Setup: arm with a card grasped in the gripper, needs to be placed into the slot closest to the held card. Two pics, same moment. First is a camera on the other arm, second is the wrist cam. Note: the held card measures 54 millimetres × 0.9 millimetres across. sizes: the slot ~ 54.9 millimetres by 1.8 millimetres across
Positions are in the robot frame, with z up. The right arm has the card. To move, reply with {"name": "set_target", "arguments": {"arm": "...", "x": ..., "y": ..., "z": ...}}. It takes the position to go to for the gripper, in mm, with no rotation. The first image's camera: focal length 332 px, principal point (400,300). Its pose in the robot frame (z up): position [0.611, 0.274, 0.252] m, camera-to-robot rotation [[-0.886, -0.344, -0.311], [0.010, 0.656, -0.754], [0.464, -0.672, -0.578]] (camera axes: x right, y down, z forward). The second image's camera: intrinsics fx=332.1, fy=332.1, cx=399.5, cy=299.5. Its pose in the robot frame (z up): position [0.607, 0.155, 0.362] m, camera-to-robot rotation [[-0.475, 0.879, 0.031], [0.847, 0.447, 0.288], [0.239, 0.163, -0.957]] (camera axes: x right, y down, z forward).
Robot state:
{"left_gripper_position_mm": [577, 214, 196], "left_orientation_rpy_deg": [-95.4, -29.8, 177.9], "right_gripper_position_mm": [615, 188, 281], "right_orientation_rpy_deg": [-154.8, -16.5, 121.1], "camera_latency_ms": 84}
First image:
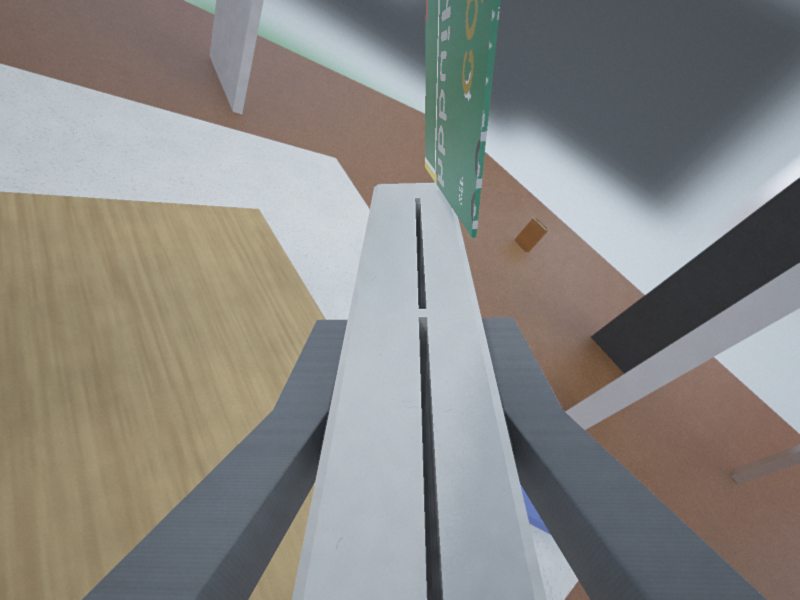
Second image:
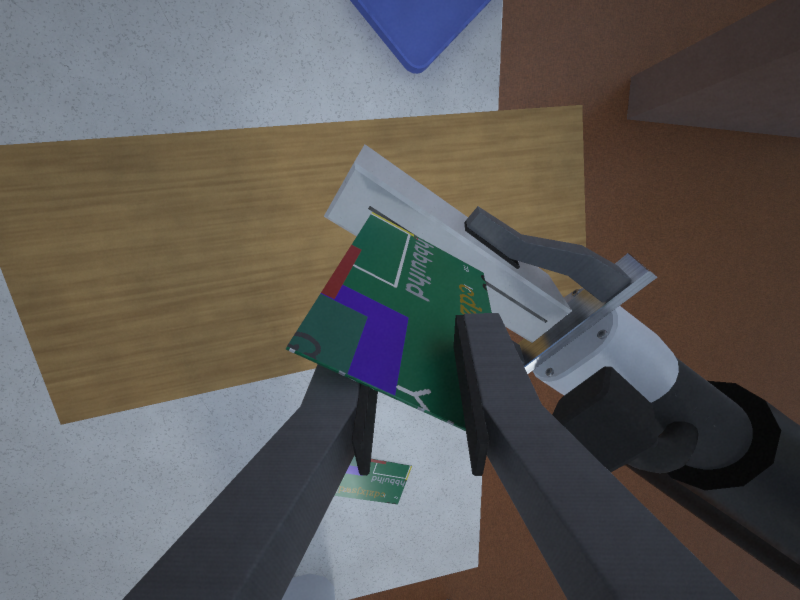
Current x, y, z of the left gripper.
[577, 214, 196]

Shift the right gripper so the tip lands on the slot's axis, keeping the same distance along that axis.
{"name": "set_target", "arguments": {"arm": "right", "x": 620, "y": 187, "z": 278}}

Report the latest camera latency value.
84 ms
